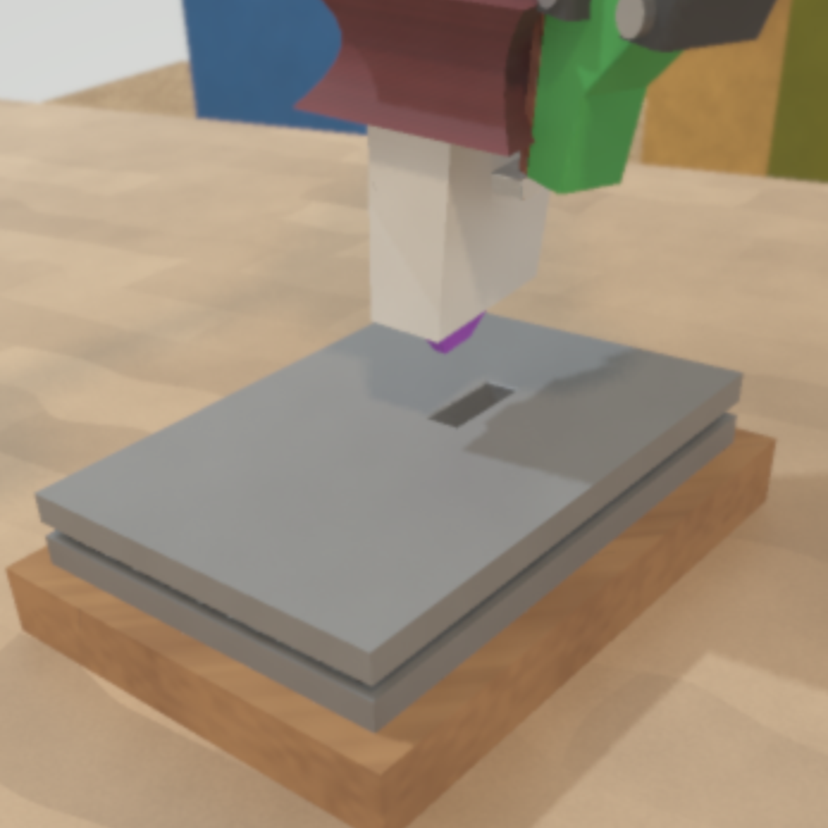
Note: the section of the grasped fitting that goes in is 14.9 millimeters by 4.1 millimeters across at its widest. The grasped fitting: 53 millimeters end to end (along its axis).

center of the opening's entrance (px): [472, 403]
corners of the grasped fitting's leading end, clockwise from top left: [434, 350], [459, 333], [470, 337], [445, 354]
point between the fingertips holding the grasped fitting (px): [476, 127]
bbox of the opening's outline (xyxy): [426, 381, 517, 426]
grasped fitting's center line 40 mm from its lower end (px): [474, 73]
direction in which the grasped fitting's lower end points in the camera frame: [0.00, 0.76, 0.64]
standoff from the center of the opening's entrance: 1.13 cm
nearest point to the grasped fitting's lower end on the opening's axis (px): [472, 337]
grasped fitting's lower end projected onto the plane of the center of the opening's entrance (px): [453, 409]
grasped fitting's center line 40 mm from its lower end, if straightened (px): [450, 69]
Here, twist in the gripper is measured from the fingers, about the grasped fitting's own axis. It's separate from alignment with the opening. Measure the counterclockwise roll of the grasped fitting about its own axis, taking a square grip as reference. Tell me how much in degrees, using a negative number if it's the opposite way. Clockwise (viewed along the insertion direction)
+28
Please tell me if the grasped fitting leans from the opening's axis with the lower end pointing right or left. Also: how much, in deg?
left, 5°
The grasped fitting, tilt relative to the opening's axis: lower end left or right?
left
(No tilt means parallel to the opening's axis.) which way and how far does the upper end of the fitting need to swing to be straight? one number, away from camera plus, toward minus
+4°
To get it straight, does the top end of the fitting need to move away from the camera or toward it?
Away
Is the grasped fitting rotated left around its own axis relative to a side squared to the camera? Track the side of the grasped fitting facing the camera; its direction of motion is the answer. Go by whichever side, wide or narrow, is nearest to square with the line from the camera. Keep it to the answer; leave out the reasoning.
yes
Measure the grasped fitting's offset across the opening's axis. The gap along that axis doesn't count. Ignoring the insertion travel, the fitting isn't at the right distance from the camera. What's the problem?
It's too close to the camera.
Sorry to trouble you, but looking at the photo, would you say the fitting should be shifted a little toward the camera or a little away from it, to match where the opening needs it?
away
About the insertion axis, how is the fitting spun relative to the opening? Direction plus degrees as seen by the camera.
CCW 5°
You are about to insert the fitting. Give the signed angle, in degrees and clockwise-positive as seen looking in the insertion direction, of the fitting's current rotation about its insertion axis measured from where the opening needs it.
-5°
